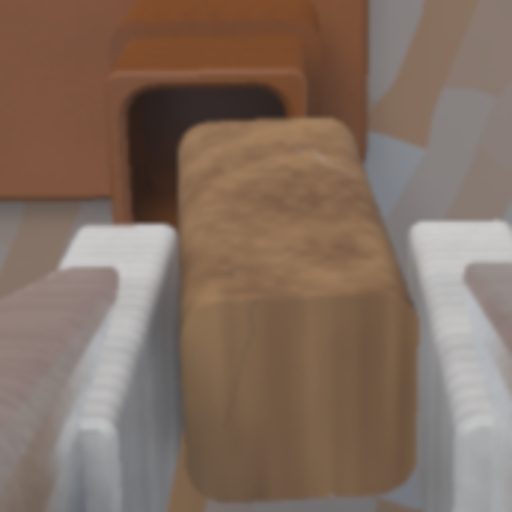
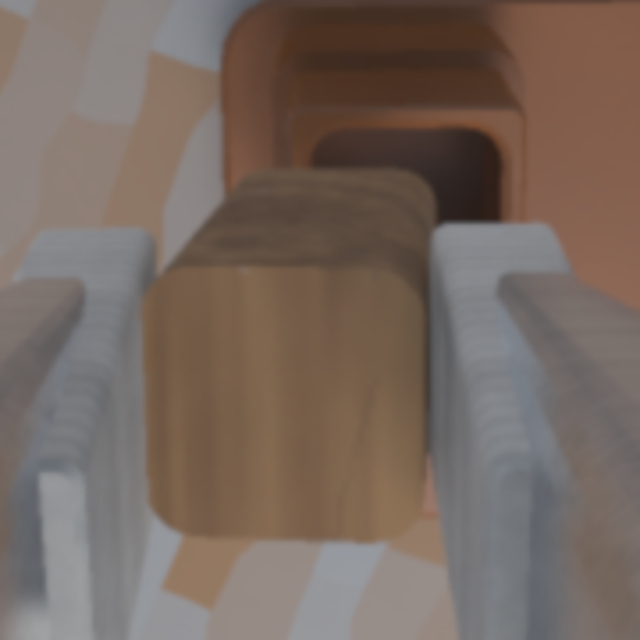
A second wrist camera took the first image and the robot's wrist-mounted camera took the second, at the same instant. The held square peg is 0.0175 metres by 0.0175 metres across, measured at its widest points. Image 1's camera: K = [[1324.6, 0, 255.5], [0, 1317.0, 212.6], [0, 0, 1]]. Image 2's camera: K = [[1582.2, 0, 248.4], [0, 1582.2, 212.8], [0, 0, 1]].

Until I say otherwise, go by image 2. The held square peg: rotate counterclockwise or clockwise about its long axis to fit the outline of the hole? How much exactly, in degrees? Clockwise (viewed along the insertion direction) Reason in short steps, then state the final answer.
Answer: Across its leading end, its midline runs from (230, 269) to (435, 272)
Matched to the hole, that would run from (230, 269) to (435, 272)
So it's rolled about 0°
Answer: 0 deg
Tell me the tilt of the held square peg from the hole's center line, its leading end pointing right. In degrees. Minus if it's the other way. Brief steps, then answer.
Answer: Leading end at (332, 270)
30 mm back along its center line: (296, 367)
If it were straight, that would be at (332, 403)
The difference has a component of 32.9 px left
At about 14.91 px/mm, that's 32.9 / 14.91 = 2.2 mm
Its tail end leans asin(2.2 / 30) = 4° that way, so its leading end points right
Answer: 4
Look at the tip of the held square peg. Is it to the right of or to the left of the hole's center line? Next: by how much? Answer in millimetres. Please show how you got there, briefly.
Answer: Leading end at (332, 270), hole at (406, 222)
Gap along the axis ≈ 13.7 mm
Pushed straight in, it lands at (331, 227)
Its miss has a component of 74.5 px left
Scale that way ≈ 10.72 px/mm
Offset = 74.5 / 10.72 = 6.9 mm
Answer: Left, 6.9 mm
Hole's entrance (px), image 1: (207, 168)
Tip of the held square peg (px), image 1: (268, 201)
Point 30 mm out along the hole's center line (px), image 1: (187, 264)
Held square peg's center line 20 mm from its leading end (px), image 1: (283, 290)
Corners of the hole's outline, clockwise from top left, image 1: (123, 91), (287, 88), (289, 242), (132, 244)
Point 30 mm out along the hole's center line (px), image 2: (424, 329)
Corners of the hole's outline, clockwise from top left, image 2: (309, 130), (504, 128), (500, 312), (311, 313)
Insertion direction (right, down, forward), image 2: [0.05, -0.26, 0.96]
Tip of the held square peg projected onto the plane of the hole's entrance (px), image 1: (270, 163)
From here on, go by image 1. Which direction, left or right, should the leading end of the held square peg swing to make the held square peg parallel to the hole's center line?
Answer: Right
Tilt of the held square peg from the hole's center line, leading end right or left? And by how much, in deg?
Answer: Left, 5 deg
